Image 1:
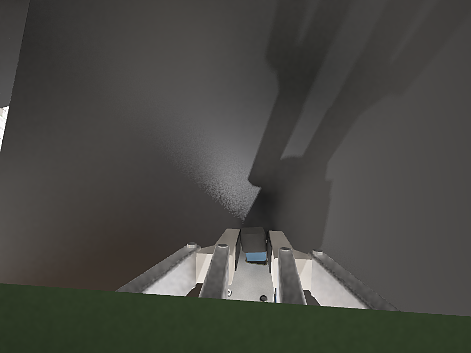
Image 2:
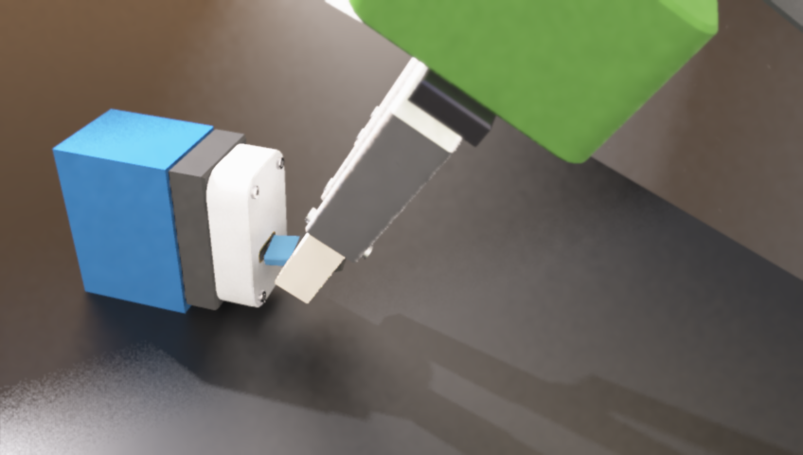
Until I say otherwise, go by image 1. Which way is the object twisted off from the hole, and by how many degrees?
Counterclockwise, 8°
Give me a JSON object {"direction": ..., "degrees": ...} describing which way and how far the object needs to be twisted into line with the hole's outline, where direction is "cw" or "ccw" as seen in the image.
{"direction": "cw", "degrees": 8}
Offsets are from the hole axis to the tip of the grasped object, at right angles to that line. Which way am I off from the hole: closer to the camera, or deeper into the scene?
Deeper into the scene.
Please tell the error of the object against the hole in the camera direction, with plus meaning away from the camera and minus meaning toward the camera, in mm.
+1.2 mm
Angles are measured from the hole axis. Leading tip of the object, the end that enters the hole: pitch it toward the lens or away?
Toward the lens
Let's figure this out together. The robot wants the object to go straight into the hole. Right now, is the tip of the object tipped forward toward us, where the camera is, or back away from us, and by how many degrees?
Back away from us, 5 degrees.
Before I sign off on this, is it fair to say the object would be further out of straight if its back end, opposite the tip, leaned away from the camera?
No
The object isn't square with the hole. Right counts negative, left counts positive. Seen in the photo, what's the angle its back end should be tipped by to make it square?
-6°
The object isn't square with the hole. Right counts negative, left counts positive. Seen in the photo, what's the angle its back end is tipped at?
6°
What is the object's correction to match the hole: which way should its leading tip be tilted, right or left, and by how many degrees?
Left, 6 degrees
